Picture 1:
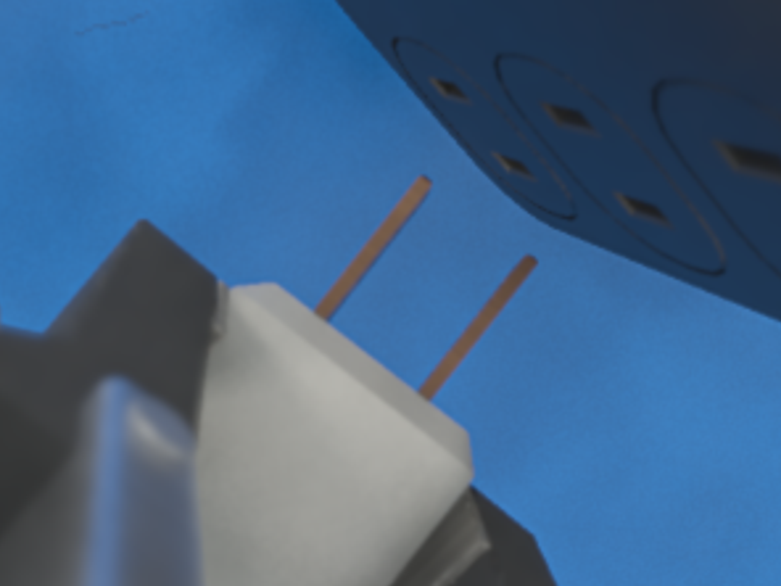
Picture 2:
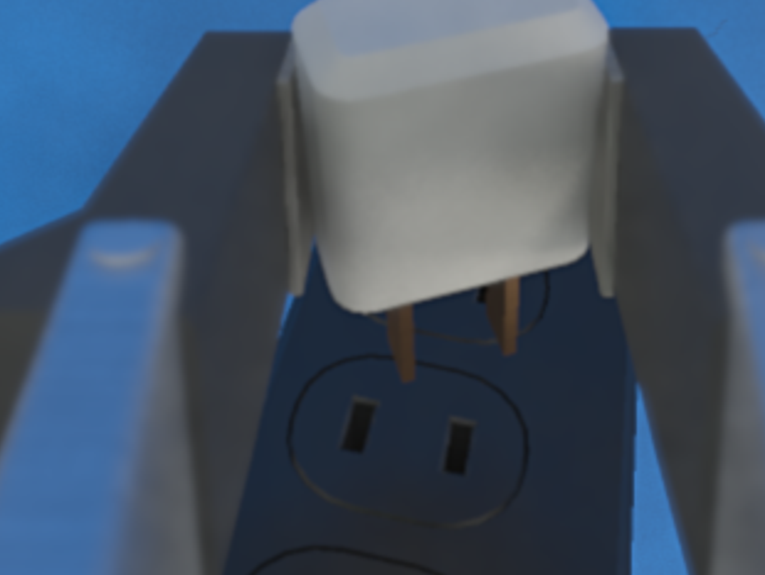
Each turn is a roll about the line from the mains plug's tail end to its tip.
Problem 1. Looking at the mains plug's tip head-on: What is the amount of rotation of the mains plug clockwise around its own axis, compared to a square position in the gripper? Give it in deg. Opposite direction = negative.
18
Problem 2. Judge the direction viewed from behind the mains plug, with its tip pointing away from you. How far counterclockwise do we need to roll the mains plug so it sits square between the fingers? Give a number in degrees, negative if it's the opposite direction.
-18
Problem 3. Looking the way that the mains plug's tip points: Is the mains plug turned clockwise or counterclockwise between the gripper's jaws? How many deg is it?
counterclockwise, 18°
